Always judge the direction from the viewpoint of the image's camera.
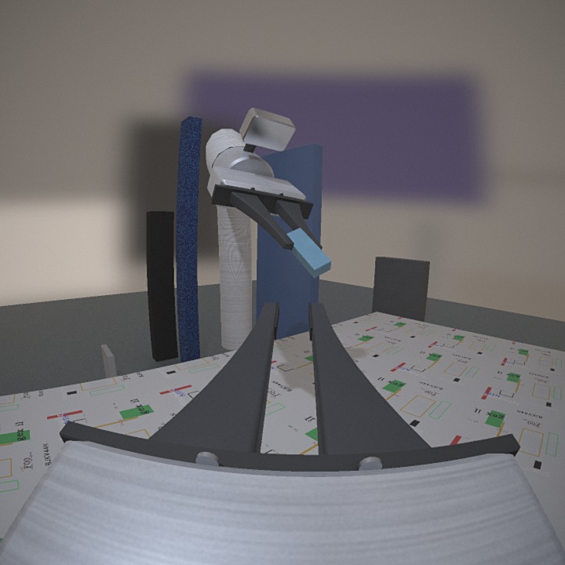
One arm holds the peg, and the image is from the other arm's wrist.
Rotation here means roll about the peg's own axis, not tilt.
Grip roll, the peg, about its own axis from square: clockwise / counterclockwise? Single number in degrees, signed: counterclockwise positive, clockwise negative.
28
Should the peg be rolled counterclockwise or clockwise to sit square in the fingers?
Clockwise
